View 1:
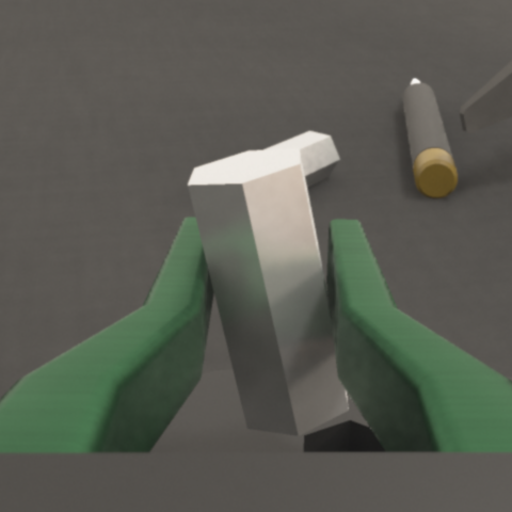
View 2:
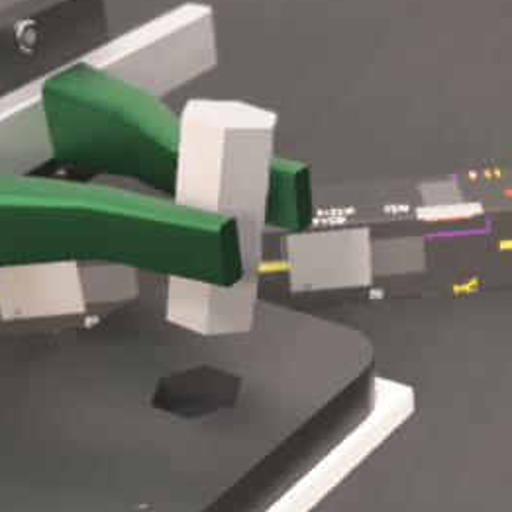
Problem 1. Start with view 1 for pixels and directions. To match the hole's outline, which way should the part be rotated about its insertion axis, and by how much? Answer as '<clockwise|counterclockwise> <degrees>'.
clockwise 2.4

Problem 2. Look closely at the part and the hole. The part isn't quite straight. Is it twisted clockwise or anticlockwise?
anticlockwise

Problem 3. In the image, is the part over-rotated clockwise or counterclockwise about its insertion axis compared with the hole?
counterclockwise

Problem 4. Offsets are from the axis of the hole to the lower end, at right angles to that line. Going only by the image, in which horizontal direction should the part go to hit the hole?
Rightward

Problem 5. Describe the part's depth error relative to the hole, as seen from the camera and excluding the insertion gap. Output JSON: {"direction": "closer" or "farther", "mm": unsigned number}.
{"direction": "closer", "mm": 2.0}

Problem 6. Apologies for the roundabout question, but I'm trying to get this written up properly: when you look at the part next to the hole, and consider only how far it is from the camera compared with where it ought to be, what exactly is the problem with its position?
It's too close to the camera

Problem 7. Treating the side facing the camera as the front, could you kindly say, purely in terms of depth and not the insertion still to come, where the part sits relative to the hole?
In front of it

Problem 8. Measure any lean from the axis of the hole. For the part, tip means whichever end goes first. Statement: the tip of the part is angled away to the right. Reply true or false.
true

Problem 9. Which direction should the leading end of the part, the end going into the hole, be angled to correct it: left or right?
left

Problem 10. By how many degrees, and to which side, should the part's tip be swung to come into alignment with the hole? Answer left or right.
12.7 degrees, left

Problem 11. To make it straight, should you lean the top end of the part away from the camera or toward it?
toward
